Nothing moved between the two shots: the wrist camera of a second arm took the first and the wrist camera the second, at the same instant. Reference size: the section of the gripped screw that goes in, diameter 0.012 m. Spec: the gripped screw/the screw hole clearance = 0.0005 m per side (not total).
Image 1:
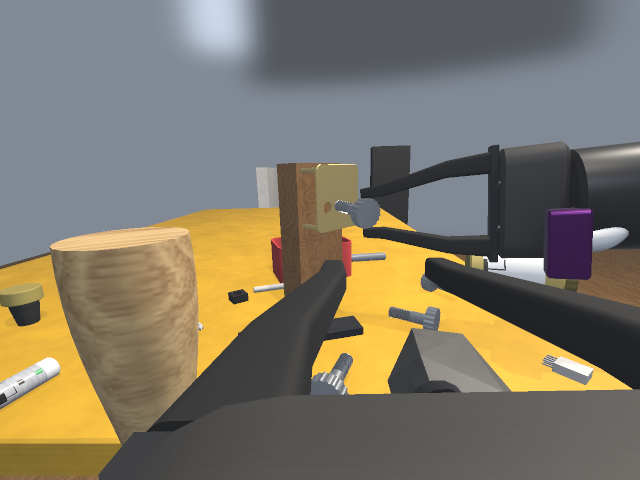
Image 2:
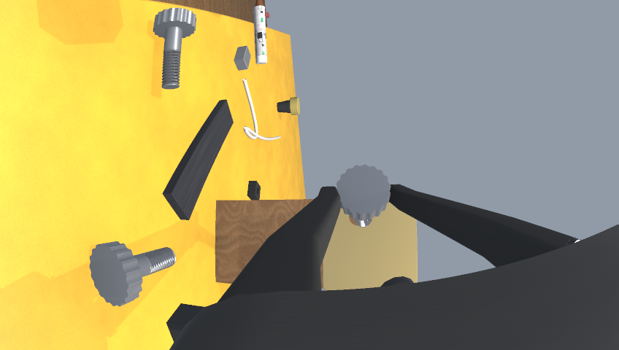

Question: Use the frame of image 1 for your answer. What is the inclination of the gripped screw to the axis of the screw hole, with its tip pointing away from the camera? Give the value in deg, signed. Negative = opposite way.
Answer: 15.7
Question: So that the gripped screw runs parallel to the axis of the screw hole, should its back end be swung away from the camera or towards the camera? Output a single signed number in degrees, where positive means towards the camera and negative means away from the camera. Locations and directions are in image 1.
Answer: -15.7
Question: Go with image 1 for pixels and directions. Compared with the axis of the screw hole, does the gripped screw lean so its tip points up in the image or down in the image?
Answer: up
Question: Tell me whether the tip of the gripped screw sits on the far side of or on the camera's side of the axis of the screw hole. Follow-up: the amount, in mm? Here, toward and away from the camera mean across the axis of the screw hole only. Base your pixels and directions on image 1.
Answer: far side, 2.2 mm
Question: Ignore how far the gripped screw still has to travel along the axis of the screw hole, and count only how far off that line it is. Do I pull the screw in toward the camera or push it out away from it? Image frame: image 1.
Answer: Pull it in toward the camera, 2.2 mm.
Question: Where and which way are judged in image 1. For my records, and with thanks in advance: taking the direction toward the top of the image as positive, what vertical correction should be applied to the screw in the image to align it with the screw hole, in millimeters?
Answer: -3.0 mm
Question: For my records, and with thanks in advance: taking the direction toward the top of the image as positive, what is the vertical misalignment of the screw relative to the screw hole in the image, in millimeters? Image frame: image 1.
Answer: +3.0 mm
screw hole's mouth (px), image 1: [327, 207]
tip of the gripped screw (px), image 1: [338, 205]
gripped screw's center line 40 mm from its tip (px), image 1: [362, 212]
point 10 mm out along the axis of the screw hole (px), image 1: [334, 208]
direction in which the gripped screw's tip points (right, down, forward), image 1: [-0.52, -0.27, 0.81]
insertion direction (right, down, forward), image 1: [-0.74, -0.13, 0.66]
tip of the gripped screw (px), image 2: [363, 219]
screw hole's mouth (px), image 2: [357, 216]
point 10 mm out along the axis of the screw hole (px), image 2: [358, 216]
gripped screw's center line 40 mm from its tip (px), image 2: [363, 195]
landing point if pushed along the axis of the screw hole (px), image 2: [361, 220]
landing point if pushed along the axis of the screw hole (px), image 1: [329, 205]
